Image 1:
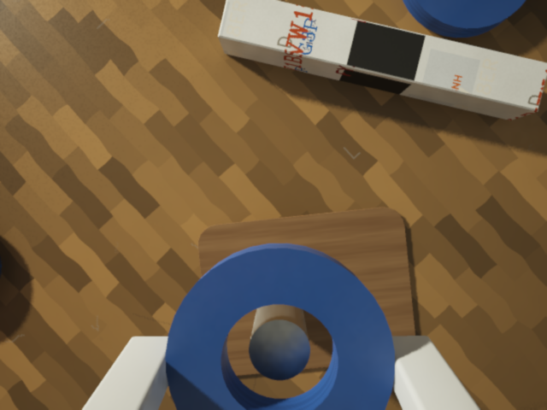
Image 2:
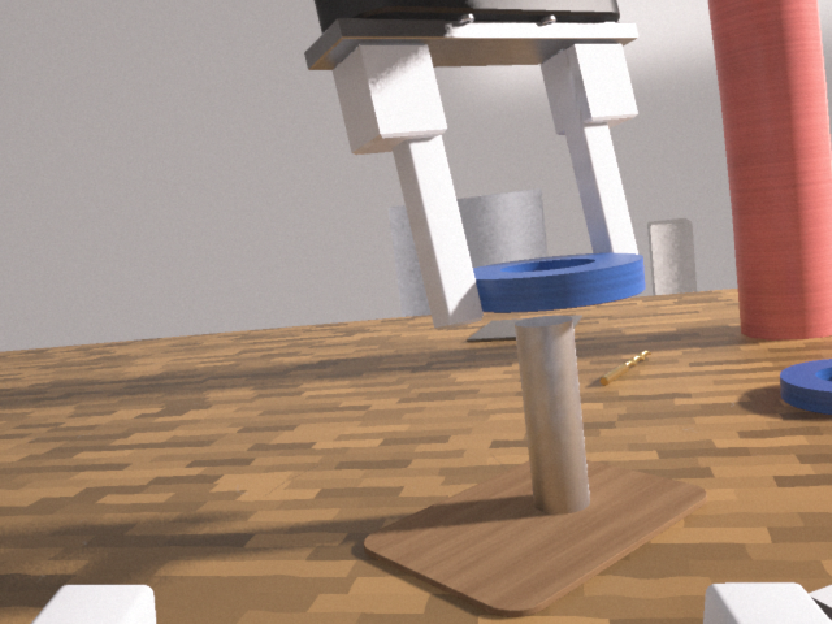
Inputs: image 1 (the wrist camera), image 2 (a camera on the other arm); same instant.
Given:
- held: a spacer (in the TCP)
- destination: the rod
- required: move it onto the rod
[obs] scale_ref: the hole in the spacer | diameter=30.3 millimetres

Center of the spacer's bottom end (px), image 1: (279, 346)
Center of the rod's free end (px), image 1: (279, 350)
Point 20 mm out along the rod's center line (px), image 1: (279, 382)
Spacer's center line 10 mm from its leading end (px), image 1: (279, 362)
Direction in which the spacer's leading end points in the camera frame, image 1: [0.03, -0.03, 1.00]
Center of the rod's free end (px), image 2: (543, 321)
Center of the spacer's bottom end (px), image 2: (550, 296)
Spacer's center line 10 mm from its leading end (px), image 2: (547, 265)
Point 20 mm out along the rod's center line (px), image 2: (537, 261)
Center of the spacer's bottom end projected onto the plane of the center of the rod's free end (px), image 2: (552, 322)
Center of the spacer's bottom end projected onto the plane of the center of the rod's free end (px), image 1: (279, 335)
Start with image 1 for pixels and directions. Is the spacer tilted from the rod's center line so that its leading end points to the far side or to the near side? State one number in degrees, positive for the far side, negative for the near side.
0
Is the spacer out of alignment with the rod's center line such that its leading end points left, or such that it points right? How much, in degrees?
0 degrees
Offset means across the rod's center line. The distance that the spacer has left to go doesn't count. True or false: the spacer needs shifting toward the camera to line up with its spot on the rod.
False
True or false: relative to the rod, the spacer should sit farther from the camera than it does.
True
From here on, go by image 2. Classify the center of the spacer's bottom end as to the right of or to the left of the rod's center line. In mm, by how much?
Right, 3 mm
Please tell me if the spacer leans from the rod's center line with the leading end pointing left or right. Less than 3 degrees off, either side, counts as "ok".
ok
